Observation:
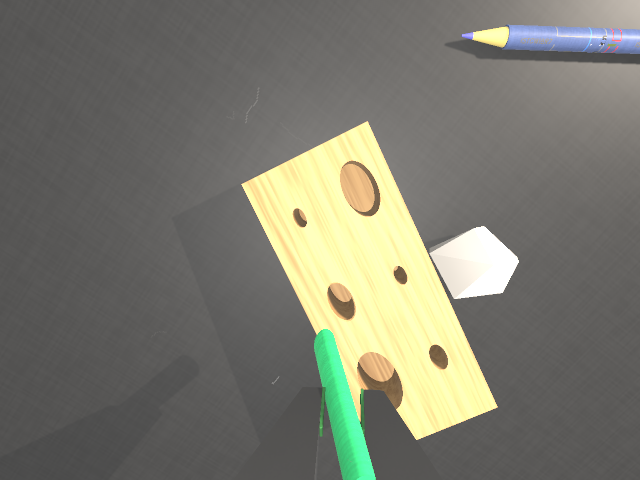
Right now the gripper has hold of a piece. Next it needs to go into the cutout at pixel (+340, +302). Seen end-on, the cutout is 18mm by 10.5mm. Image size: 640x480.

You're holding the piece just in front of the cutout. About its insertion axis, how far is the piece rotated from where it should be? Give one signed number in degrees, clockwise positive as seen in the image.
+26°
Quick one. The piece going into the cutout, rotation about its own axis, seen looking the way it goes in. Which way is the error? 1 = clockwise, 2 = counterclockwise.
1
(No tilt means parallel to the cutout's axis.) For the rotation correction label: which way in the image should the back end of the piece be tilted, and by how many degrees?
Left, 12°
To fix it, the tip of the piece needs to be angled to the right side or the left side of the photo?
It needs to be angled to the right side.
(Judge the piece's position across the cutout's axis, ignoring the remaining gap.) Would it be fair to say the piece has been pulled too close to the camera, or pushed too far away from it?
pushed
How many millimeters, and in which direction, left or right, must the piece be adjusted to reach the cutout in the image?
6.2 mm, right
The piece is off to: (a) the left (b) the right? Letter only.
a
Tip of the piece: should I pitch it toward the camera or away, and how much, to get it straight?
Away, 18°
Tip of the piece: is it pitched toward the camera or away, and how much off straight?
Toward, 18°
